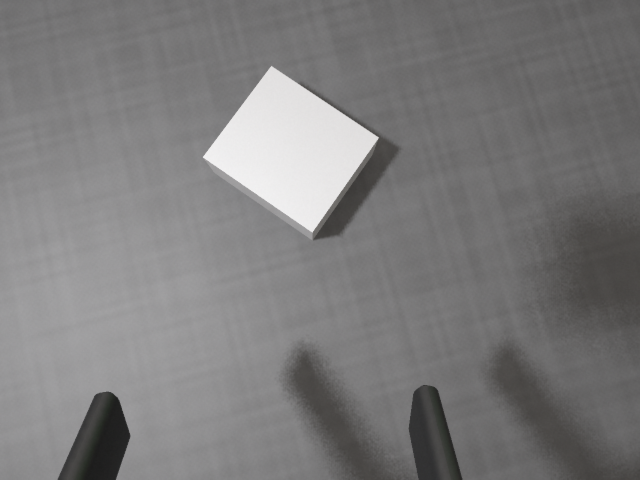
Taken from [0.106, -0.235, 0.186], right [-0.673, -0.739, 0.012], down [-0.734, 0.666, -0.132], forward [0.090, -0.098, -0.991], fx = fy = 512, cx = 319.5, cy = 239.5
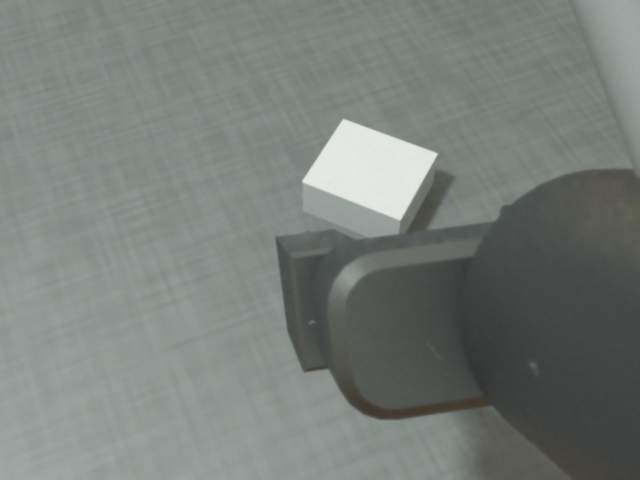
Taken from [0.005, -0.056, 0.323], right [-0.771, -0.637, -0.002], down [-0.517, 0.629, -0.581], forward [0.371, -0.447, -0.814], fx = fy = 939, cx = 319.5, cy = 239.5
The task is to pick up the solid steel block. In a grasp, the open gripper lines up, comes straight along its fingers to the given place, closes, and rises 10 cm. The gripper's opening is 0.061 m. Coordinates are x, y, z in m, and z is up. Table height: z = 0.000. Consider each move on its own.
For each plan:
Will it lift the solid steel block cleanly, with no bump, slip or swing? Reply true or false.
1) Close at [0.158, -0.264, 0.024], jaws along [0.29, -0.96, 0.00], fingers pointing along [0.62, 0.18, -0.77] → false
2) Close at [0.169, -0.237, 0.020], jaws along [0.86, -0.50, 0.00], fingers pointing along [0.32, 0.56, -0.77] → false
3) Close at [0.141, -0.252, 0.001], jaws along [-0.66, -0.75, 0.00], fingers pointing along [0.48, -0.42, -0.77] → false
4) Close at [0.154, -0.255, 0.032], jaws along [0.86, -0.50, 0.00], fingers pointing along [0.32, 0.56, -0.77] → false
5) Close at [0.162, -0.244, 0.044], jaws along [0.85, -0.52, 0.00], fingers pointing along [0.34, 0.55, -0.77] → false
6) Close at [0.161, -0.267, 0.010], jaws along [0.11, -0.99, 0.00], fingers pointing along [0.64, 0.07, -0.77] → true
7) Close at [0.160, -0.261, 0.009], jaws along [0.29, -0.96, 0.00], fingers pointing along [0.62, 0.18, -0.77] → true
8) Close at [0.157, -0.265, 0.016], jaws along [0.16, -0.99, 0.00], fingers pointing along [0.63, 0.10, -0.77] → true
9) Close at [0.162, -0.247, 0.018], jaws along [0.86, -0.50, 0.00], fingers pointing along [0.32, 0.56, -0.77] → false
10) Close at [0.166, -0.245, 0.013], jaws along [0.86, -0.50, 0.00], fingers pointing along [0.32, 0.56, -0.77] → false
